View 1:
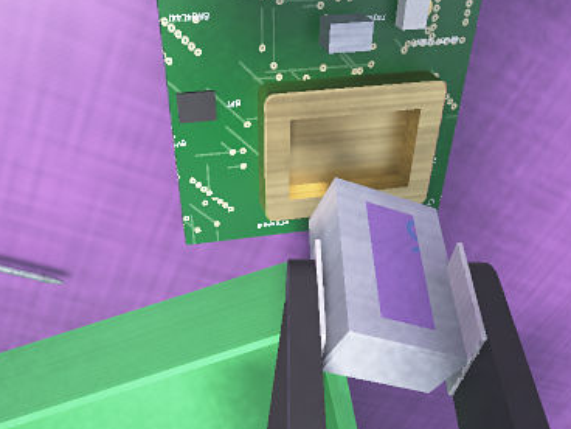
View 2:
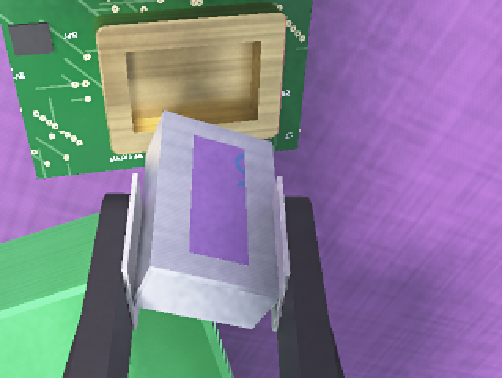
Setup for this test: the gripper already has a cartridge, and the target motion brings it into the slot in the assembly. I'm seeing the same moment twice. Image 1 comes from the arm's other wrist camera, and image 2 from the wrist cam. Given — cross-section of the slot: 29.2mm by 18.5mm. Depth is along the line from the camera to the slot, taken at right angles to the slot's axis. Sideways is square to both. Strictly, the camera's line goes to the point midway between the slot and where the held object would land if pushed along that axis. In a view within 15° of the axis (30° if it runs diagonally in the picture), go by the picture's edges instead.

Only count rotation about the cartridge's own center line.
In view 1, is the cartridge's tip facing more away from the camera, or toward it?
away

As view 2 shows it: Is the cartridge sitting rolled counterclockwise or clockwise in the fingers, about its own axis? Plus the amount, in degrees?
clockwise, 20 deg
